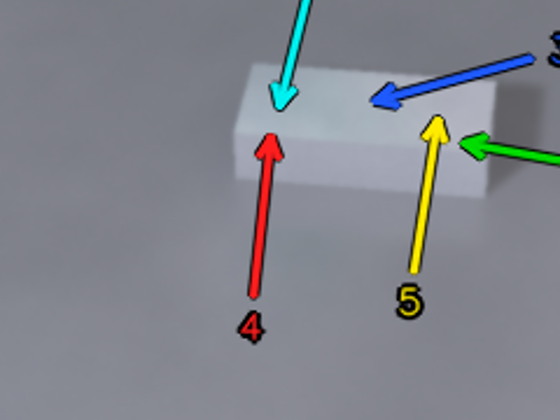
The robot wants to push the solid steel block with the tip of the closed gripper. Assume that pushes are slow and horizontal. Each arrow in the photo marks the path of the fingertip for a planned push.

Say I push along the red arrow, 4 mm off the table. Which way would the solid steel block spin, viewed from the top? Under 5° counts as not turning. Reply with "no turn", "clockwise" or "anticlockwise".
clockwise
